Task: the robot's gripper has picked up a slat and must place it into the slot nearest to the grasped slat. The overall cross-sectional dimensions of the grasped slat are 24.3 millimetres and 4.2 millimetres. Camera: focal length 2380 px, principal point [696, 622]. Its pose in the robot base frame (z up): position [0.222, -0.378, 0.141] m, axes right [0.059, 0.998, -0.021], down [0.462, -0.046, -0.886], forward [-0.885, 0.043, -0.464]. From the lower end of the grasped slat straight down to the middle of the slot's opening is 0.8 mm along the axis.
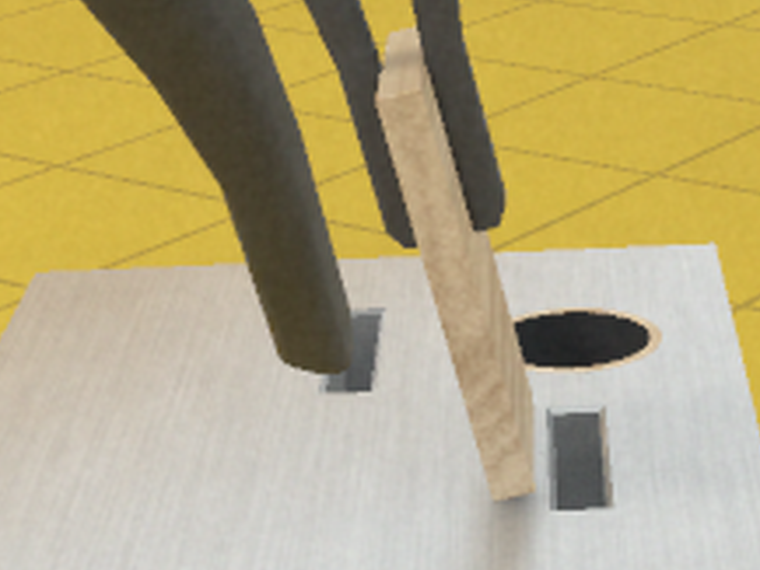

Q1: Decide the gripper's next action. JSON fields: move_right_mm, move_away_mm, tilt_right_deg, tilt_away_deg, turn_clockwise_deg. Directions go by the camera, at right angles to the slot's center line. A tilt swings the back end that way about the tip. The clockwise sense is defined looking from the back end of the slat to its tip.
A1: {"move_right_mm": 6.4, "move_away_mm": -0.8, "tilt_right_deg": 11, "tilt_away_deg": 0, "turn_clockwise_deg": 0}

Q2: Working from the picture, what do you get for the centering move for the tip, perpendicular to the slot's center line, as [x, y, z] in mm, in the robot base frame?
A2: [0.7, 6.4, 0.0]

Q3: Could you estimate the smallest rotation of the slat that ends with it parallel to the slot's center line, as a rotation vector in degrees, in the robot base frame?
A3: [-11, 0, 0]

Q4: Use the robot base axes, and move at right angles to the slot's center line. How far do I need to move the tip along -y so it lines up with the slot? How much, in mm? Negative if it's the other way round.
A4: -6

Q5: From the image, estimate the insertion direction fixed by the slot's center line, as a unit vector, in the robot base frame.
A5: [0.00, 0.00, -1.00]
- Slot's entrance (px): [578, 455]
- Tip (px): [514, 447]
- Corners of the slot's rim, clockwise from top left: [552, 408], [599, 406], [607, 506], [556, 508]
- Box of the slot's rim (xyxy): [552, 406, 607, 508]
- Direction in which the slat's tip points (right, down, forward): [0.22, 0.86, 0.46]
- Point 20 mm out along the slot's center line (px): [569, 265]
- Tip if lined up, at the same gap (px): [578, 448]
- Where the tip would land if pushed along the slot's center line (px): [514, 455]
